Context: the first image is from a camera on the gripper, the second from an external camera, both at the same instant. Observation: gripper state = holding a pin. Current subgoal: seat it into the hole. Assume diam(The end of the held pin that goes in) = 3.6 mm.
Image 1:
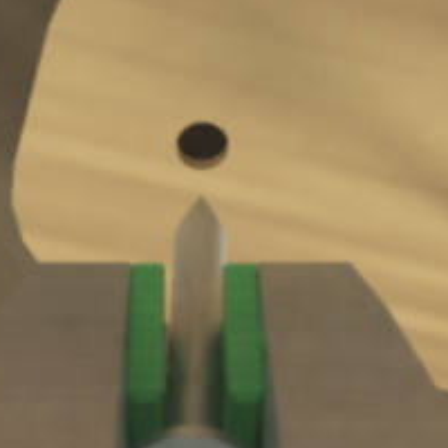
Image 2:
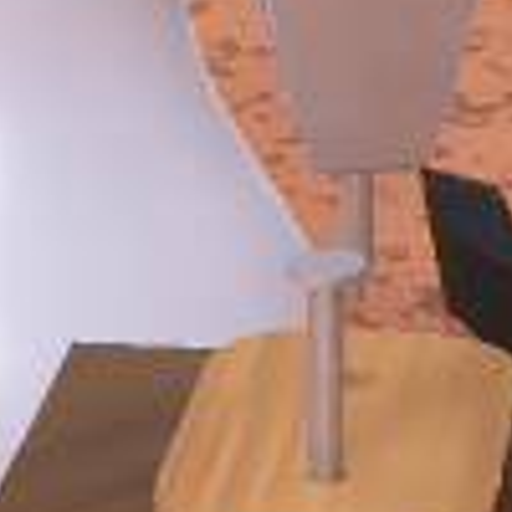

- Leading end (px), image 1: x=201, y=199
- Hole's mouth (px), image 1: x=202, y=146
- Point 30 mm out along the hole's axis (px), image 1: x=204, y=368
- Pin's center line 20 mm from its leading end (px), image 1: x=195, y=351
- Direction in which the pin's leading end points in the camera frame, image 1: [0.03, -0.60, 0.80]
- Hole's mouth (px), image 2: x=357, y=378
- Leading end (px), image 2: x=355, y=308
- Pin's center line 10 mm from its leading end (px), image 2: x=356, y=218
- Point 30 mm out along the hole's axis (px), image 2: x=358, y=111
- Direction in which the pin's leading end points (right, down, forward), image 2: [-0.02, 0.96, 0.28]
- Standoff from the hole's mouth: 8 mm
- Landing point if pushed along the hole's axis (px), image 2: x=355, y=378
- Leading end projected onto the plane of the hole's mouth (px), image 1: x=200, y=148
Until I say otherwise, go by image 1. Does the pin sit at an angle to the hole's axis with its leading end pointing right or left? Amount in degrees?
1.3° right
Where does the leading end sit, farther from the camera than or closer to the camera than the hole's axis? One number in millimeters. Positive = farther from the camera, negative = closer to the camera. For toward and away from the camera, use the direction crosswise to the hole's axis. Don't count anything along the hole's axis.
0
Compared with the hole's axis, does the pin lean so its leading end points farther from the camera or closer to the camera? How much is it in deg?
0.4° farther
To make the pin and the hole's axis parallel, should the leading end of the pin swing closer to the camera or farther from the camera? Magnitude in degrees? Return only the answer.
0.4° closer
